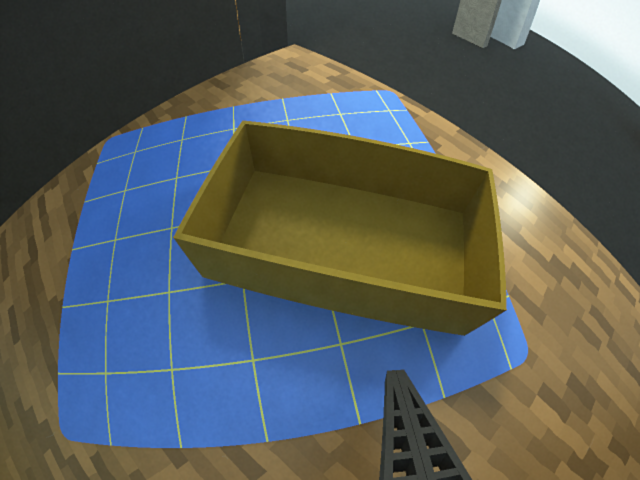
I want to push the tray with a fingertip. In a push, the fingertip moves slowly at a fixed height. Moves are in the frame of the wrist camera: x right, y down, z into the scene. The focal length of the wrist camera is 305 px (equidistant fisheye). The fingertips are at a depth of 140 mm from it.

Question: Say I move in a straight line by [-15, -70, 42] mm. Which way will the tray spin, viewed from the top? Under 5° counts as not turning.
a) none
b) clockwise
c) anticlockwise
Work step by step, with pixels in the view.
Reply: The push goes from [394, 375] to [358, 237].
In the view, it goes mostly up.
The center of mass is at [349, 227]. Projected to the push's height, it's at [353, 206].
The push's line passes through the center of mass.
Pushing up, through the center of mass, slides it with almost no turn.
Answer: a
